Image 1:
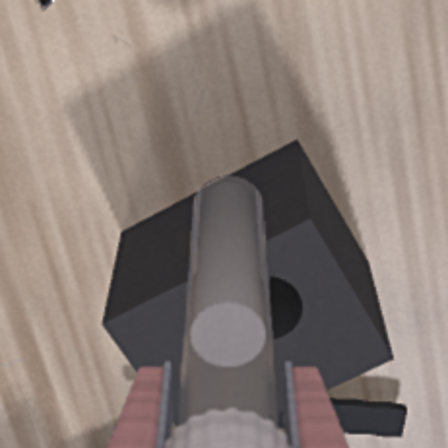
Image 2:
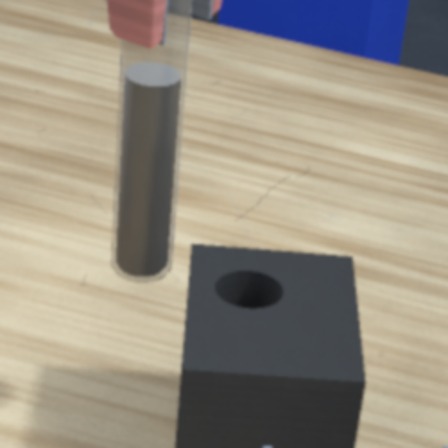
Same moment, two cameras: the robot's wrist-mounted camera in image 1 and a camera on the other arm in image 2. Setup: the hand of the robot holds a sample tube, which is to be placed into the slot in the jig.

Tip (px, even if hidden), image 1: (228, 205)
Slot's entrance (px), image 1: (265, 308)
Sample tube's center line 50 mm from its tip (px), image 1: (228, 373)
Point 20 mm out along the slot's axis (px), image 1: (269, 372)
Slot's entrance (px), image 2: (249, 289)
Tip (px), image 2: (141, 267)
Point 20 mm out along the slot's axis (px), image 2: (259, 199)
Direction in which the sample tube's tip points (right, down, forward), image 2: [-0.13, 0.85, 0.52]
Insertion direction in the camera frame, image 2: [-0.13, 0.85, 0.52]
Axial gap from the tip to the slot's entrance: 0.2 mm
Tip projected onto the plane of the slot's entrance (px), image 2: (141, 268)
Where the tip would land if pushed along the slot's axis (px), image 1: (228, 204)
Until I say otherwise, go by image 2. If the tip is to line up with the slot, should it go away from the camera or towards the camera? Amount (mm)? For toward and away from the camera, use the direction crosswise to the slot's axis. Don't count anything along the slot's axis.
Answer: Towards, 4.2 mm
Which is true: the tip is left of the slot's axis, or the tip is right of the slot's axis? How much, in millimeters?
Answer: Left, 20.9 mm
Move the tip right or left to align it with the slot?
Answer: Right
